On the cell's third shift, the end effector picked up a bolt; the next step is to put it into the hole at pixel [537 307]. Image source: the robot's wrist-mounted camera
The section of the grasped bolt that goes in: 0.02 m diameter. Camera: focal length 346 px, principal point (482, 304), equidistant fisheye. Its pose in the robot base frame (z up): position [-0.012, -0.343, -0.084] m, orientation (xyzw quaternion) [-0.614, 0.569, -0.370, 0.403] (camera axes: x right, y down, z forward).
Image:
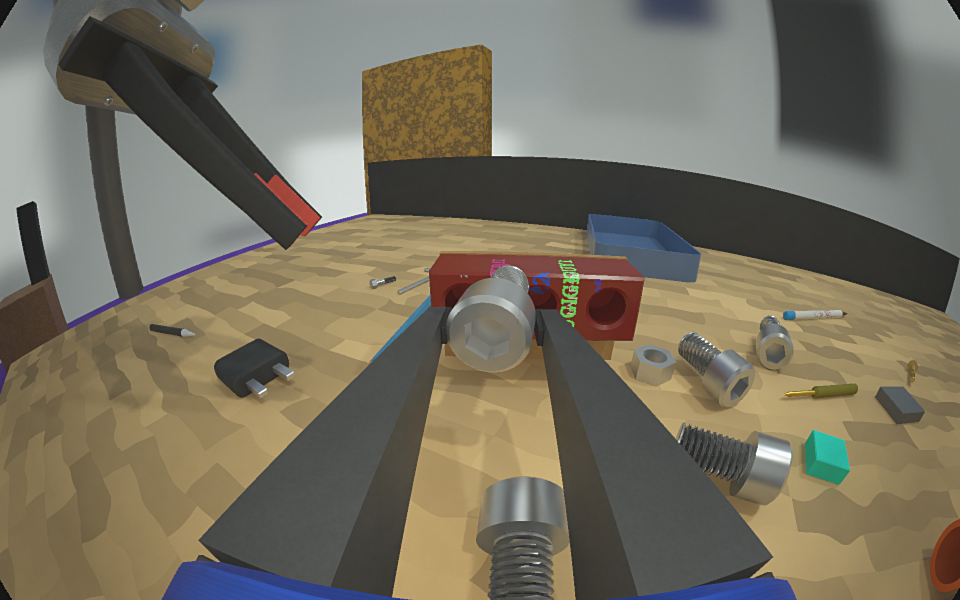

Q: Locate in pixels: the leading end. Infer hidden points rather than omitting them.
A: (509, 284)
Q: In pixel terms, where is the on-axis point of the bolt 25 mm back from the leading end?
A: (501, 304)
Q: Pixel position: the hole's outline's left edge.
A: (517, 309)
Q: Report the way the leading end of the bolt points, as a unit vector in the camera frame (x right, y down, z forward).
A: [0.21, -0.39, 0.90]
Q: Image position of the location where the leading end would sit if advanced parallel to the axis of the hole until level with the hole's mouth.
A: (509, 281)
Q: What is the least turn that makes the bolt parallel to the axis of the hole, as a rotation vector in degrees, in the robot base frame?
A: [0, 0, 8]
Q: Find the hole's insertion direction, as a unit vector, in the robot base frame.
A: [1.00, 0.00, 0.00]
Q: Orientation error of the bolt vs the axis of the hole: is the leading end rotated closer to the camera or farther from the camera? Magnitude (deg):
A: 1 degree farther
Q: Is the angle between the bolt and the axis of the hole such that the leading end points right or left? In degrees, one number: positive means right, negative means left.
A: 8
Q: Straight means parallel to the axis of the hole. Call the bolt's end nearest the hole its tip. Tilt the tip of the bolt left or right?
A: Left
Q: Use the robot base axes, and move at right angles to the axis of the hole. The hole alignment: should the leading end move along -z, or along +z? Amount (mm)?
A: 13 mm -z
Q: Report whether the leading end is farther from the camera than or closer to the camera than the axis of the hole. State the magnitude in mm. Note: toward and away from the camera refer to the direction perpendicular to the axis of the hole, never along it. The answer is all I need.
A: 15 mm closer
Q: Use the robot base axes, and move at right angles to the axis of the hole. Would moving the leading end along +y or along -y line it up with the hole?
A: -y
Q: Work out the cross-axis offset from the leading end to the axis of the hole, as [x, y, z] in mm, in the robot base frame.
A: [0.0, -14.8, -13.4]
